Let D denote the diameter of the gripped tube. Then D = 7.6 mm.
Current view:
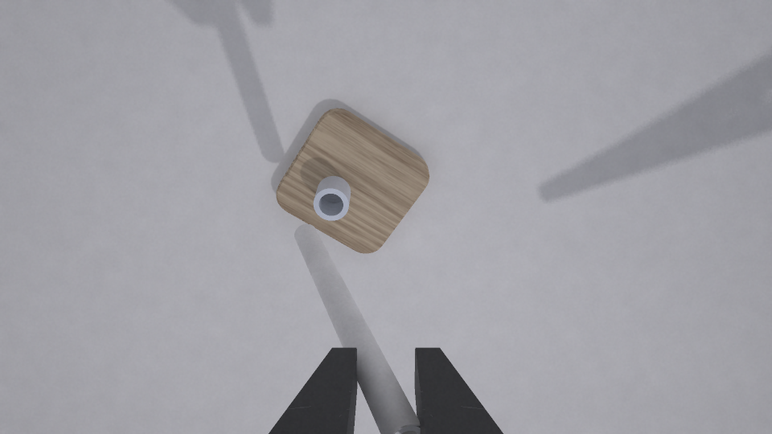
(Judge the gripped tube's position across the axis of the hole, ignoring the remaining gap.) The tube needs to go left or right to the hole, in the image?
Right
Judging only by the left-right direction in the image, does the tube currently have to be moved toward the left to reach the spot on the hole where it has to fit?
No
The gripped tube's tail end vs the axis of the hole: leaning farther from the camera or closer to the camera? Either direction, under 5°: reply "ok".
Closer
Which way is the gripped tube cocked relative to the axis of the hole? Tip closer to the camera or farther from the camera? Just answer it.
Farther
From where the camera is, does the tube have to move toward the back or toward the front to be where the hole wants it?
front
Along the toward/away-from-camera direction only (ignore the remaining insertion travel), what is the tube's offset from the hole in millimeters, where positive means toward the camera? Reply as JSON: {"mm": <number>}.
{"mm": -6.9}
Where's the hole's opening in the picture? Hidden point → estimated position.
x=331, y=204
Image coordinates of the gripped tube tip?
x=305, y=234
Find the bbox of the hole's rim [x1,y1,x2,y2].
[319, 193, 343, 215]
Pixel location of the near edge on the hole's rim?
x=333, y=194
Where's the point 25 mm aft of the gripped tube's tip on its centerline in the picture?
x=322, y=268
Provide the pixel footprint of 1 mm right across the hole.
2.9
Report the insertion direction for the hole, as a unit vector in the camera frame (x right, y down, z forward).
[0.00, -0.43, 0.90]
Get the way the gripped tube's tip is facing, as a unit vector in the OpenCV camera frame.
[-0.32, -0.38, 0.87]
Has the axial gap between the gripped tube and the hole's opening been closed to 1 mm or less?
No
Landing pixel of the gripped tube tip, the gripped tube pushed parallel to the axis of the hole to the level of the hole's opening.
x=310, y=218
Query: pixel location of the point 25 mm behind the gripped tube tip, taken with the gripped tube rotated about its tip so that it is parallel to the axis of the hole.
x=294, y=273
